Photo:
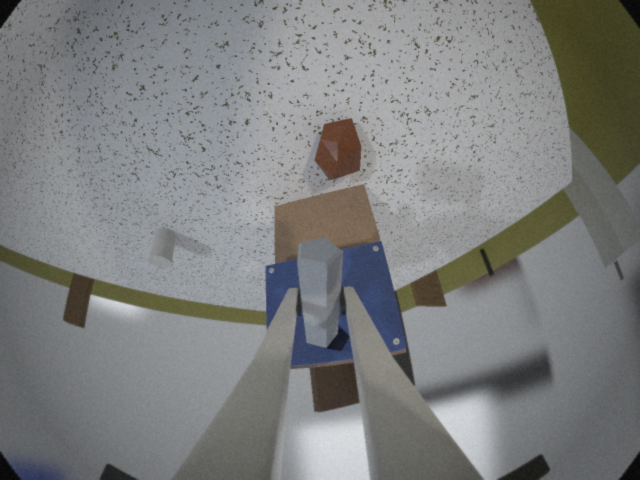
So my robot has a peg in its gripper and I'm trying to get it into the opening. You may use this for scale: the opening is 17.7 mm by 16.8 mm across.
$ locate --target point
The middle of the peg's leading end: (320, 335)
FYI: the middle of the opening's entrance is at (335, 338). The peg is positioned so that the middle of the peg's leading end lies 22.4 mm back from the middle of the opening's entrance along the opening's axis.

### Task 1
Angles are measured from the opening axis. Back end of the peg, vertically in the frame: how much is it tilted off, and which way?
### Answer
23°, up

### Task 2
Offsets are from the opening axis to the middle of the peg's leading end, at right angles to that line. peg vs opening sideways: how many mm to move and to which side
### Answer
3.9 mm, right

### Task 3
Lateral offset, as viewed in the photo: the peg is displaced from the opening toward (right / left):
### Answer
Left

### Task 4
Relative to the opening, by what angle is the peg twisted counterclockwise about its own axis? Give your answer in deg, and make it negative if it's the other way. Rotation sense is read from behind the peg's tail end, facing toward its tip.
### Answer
-2

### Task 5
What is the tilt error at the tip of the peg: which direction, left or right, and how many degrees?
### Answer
Left, 12°

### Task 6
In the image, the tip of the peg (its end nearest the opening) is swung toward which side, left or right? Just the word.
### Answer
left
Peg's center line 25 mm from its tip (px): (319, 308)
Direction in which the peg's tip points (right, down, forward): [0.02, 0.80, 0.60]
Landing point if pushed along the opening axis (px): (329, 339)
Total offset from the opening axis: 4.0 mm
